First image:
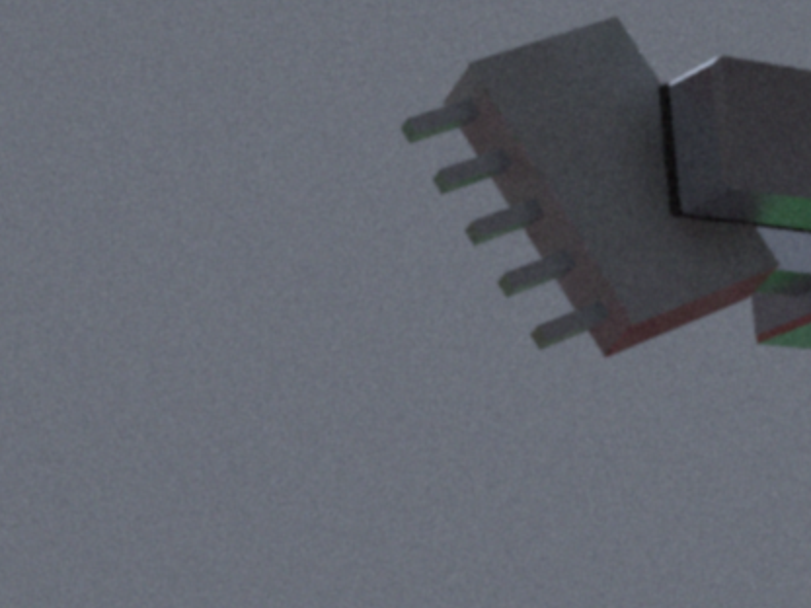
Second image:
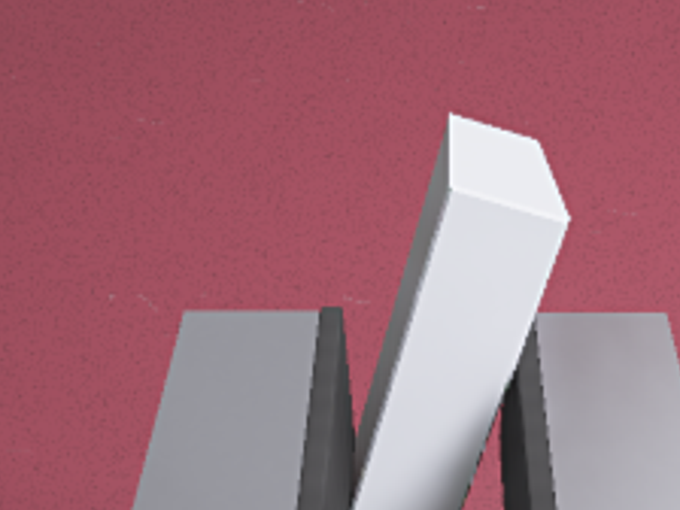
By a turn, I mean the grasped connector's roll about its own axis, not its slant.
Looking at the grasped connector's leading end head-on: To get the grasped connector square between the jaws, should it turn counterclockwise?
no
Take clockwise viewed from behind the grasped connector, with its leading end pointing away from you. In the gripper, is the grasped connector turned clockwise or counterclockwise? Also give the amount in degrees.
clockwise, 16°
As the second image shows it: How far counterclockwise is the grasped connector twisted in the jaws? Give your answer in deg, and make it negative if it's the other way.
-16
